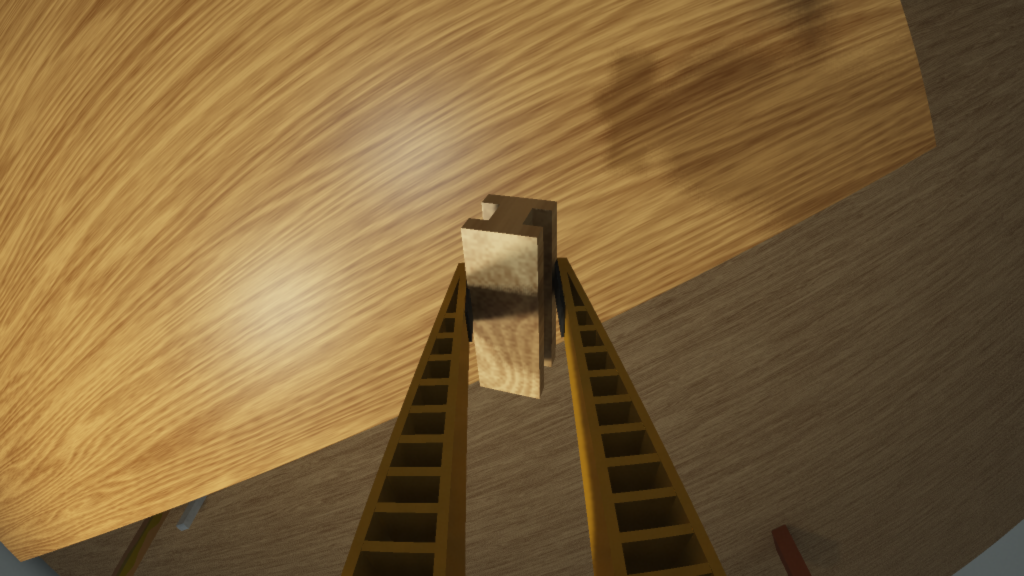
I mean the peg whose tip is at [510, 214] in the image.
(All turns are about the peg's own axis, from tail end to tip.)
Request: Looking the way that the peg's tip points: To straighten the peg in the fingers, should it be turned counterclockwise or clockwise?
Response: Clockwise
